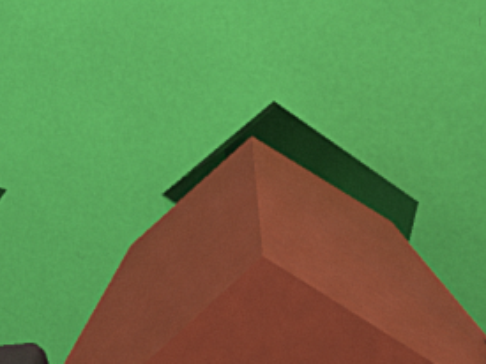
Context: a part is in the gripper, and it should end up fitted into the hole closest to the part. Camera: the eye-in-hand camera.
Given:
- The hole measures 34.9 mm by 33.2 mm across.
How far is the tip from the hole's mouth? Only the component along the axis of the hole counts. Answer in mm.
8.1 mm
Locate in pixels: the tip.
[264, 277]
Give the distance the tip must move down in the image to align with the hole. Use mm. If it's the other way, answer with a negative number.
-1.4
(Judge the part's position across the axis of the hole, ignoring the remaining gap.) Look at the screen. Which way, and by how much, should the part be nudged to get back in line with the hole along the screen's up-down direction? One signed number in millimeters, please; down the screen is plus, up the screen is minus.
-1.4 mm
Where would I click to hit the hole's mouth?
[286, 241]
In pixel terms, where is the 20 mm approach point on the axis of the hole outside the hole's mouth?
[233, 310]
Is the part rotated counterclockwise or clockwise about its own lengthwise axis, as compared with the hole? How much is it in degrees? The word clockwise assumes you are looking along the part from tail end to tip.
Counterclockwise, 1.5 degrees
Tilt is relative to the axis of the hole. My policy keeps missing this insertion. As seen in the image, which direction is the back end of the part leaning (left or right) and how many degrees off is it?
Right, 19.1 degrees
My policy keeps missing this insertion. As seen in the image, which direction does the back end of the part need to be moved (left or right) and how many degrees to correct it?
Left, 19.1 degrees
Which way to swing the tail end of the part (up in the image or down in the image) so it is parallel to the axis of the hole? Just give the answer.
Down
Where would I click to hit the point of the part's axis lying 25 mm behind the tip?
[272, 360]
